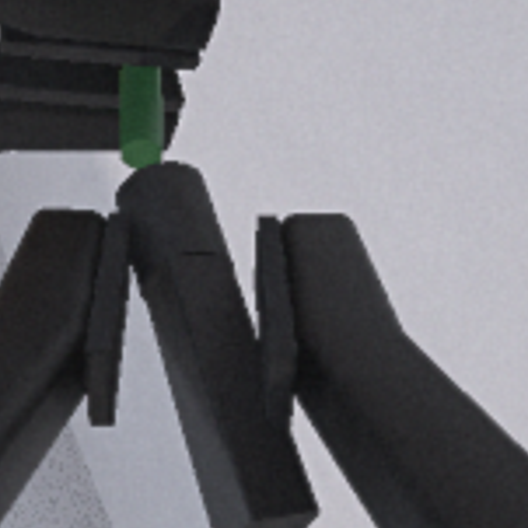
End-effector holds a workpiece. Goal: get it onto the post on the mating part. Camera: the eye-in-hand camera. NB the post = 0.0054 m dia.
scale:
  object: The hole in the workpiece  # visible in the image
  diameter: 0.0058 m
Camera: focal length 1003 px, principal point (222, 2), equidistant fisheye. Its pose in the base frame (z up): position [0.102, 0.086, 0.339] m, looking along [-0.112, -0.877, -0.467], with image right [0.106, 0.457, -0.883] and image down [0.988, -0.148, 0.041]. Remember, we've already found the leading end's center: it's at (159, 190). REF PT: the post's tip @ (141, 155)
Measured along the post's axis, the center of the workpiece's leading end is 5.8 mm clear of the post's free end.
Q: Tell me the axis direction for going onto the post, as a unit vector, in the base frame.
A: [-0.69, -0.64, -0.34]

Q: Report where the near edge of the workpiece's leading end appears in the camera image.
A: (159, 160)

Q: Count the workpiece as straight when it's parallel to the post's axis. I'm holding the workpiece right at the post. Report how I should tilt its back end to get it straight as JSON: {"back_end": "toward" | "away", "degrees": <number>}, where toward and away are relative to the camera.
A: {"back_end": "toward", "degrees": 2.2}

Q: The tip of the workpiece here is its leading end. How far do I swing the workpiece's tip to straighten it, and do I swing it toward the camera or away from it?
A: 2.2°, away from the camera

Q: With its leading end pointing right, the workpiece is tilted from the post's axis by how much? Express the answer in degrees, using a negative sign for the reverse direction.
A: -11.8

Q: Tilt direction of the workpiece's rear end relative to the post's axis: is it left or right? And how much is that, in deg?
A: 11.8 degrees right

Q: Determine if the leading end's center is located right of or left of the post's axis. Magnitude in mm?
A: 2.1 mm right

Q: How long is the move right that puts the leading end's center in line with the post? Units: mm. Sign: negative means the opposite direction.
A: -2.1

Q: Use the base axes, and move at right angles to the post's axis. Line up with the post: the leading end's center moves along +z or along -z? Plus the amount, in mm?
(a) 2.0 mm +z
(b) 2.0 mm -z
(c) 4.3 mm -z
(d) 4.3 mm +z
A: a

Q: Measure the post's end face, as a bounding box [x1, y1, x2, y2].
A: [120, 139, 163, 169]

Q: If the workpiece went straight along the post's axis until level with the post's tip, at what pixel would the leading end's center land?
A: (158, 156)
